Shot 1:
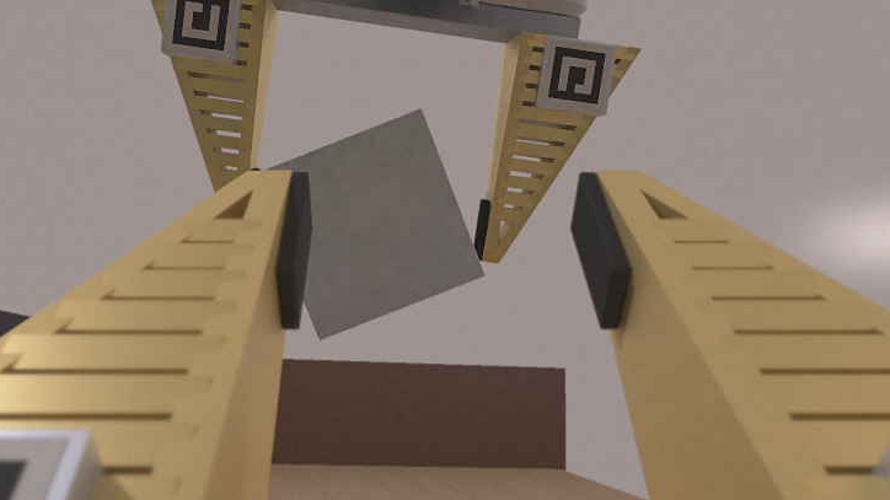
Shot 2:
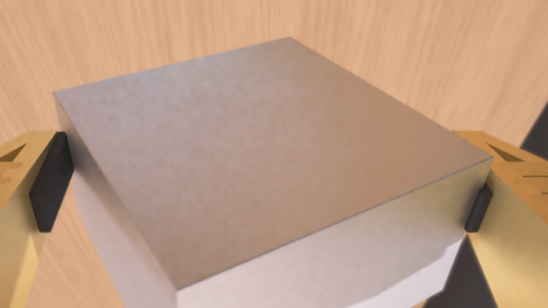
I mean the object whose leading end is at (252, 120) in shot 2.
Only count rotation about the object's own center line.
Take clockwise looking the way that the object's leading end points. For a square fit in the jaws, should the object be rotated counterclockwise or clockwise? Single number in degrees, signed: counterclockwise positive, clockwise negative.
29.2

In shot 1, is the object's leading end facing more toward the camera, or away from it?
Toward

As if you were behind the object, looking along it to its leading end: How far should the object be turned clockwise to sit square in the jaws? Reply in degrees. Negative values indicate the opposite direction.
-29.2

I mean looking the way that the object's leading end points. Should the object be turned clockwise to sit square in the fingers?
No
